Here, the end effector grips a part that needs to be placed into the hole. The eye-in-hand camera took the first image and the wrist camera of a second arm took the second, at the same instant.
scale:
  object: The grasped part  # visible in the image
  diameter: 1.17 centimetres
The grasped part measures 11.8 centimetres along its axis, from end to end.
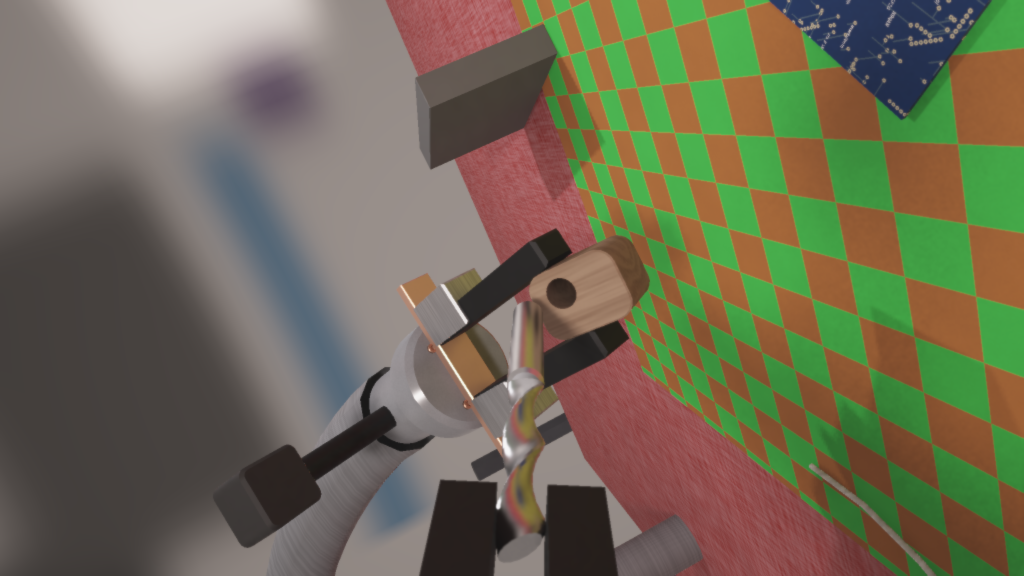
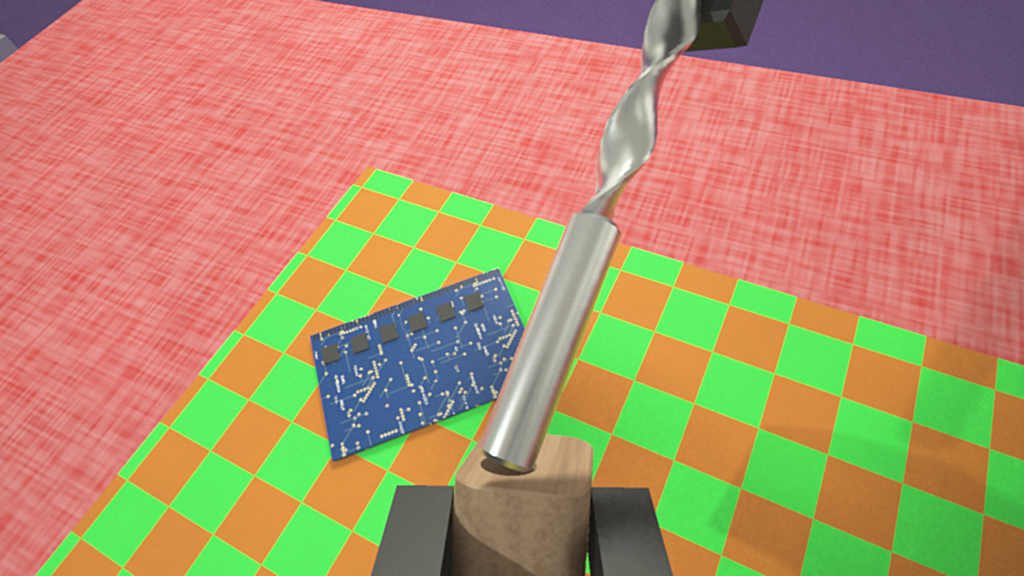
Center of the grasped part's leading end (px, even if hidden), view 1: (528, 313)

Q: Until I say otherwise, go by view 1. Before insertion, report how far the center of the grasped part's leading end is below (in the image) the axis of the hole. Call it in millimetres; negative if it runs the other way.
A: 8.0

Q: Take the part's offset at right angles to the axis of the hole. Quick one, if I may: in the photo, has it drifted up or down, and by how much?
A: Down, 8.0 mm

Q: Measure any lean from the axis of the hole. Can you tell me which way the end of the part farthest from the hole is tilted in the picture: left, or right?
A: Right

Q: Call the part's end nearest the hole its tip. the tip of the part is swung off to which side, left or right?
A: left
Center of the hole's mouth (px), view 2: (508, 465)
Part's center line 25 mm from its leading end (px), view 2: (549, 345)

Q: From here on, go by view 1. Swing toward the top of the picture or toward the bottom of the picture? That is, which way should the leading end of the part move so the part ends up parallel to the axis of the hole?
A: Down

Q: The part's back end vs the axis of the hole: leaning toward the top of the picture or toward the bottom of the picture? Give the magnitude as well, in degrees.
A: 6 degrees down
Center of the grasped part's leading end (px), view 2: (503, 462)
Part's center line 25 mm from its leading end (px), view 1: (527, 343)
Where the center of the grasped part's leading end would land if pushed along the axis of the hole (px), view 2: (502, 490)
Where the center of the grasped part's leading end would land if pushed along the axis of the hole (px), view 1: (533, 309)
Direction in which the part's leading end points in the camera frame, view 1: [0.04, -0.37, 0.93]
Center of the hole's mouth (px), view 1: (561, 293)

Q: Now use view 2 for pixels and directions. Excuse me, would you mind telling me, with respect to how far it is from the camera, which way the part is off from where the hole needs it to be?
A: Too near the camera

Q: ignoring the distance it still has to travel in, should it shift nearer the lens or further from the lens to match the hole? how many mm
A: further from the lens, 14.1 mm
